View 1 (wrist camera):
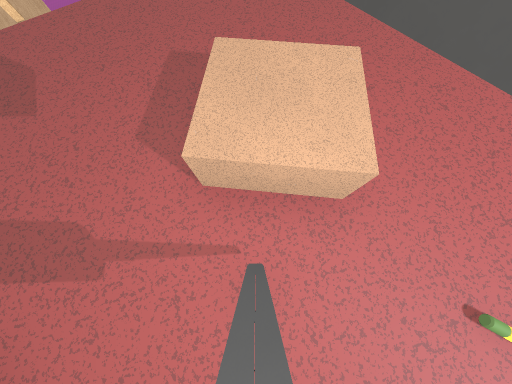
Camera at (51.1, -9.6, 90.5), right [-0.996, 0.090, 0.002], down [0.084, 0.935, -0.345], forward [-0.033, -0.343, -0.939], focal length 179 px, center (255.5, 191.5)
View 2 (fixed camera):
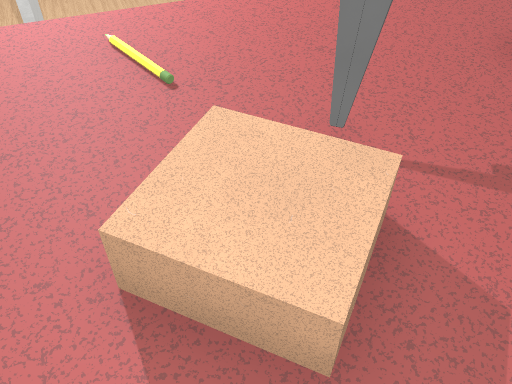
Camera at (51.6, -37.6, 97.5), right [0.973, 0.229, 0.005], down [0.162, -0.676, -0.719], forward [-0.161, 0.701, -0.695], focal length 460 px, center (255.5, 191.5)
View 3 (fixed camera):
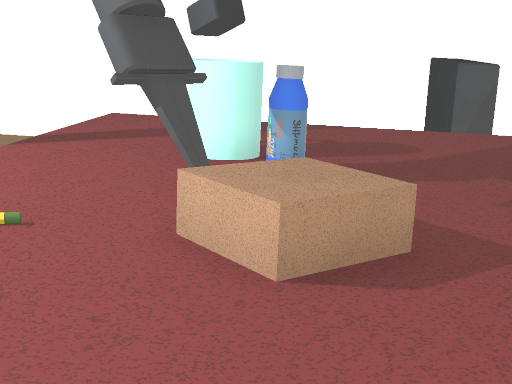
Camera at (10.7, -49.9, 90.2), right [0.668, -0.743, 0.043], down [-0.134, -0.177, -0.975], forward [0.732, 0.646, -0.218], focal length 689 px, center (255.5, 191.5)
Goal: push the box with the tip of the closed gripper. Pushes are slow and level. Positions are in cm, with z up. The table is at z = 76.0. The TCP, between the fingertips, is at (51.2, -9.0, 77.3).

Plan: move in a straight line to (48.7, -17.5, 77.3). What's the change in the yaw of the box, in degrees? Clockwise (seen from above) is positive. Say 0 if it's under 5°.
0

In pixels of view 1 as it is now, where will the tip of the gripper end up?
(275, 155)

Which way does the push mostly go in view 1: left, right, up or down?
up
